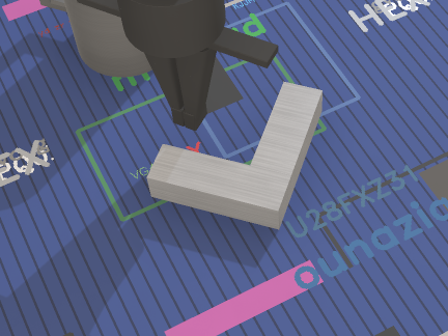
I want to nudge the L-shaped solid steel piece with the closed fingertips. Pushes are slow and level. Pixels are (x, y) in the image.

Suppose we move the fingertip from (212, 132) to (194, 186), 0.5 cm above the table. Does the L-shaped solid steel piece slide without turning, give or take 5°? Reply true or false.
false
